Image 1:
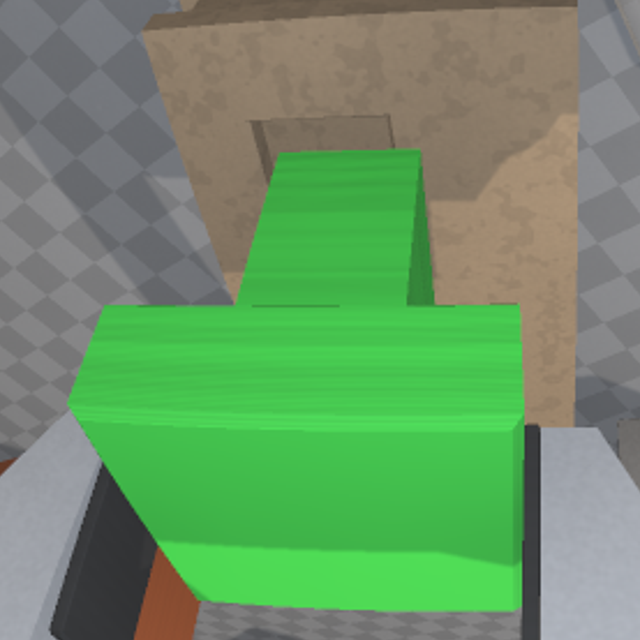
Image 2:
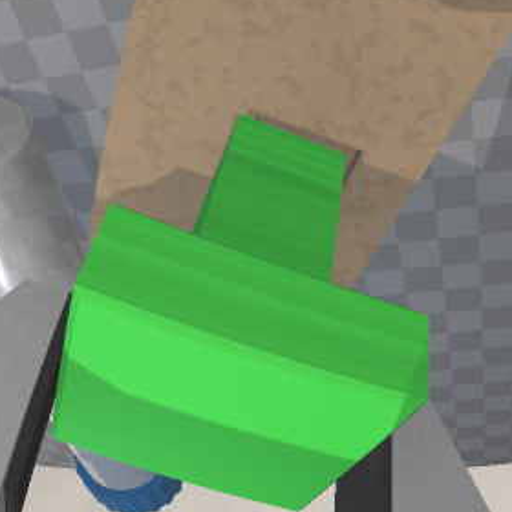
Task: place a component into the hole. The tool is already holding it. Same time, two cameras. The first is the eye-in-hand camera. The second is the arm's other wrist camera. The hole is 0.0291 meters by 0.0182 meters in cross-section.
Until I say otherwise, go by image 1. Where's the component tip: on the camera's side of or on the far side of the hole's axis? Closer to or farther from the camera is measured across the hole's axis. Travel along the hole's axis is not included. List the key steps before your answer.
Image 1: tip at (362,236), hole at (335,208)
Image 2: tip at (263,195), hole at (283,196)
Let g be the gap along the axis, d the offset away from image 1's camera, and s the offset to the right in image 1
s ≈ 4.5 mm
In image 1 it looks 2.8 mm out along the axis: 0.68 g + 0.73 d - 0.02 s = 2.8
In image 2 it looks 0.3 mm out along the axis: 0.69 g - 0.62 d - 0.38 s = 0.3
Solving: g = 3.5 mm, d = 0.7 mm
=> Far side

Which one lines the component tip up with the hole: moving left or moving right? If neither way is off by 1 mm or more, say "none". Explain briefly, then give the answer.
Tip at (362,236), hole at (335,208)
Gap along the axis ≈ 3.5 mm
Pushed straight in, it lands at (366,219)
Its miss has a component of 32.4 px right
Scale that way ≈ 7.26 px/mm
Offset = 32.4 / 7.26 = 4.5 mm
=> Left

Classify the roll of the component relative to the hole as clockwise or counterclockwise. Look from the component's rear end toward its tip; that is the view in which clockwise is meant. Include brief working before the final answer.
Across its tip, its midline runs from (297,237) to (428,235)
Matched to the hole, that would run from (298,239) to (428,233)
So it's rolled about 2° clockwise
=> Clockwise

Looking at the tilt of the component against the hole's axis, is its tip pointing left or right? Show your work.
Tip at (362,236)
30 mm back along its center line: (336,419)
If it were straight, that would be at (325,419)
The difference has a component of 10.0 px right
At about 9.0 px/mm, that's 10.0 / 9.0 = 1.1 mm
Its rear end leans asin(1.1 / 30) = 2° that way, so its tip points left
=> Left
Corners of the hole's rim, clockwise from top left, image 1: (248,124), (385,118), (413,281), (294,282)
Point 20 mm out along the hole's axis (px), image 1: (308,317)
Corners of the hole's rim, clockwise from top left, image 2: (258,119), (363,153), (305,261), (214,234)
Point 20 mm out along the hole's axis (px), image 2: (270,284)
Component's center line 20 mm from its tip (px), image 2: (241,285)
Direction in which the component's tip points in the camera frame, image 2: [0.07, -0.64, 0.77]
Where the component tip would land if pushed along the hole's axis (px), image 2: (265,181)
